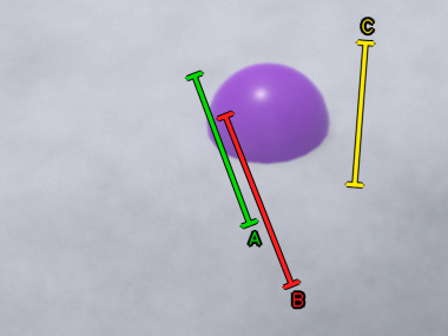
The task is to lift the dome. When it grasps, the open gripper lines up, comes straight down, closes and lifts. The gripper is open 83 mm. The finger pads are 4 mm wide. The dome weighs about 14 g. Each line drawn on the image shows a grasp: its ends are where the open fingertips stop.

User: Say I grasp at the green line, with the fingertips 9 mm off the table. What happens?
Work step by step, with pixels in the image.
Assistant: Open fingertips: (194, 75) and (249, 223)
Way in: clear.
The fingers overlap it by 2 mm from their tips.
They only catch its edge, so the first finger pushes it aside.
Answer: A finger catches its edge, and pushes it aside.
